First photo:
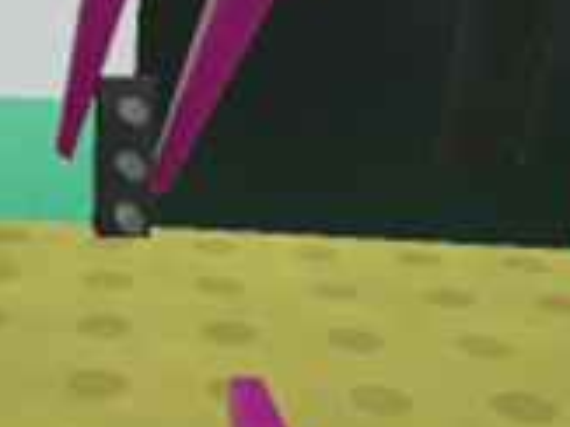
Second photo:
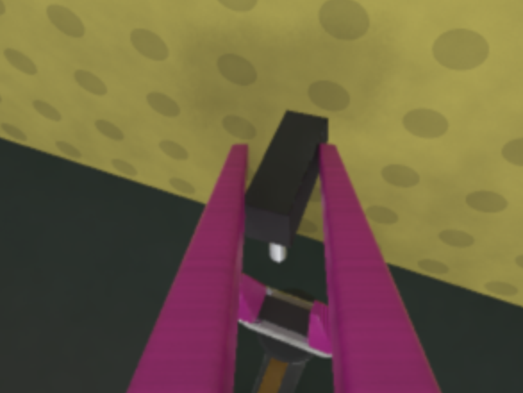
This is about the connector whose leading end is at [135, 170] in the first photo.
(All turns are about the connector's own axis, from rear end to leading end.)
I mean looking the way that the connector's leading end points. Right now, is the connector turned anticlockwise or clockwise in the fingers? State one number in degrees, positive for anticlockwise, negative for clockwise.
-19
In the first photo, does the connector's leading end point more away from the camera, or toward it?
Toward
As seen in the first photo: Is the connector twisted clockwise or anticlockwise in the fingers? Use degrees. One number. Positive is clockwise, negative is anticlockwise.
-19
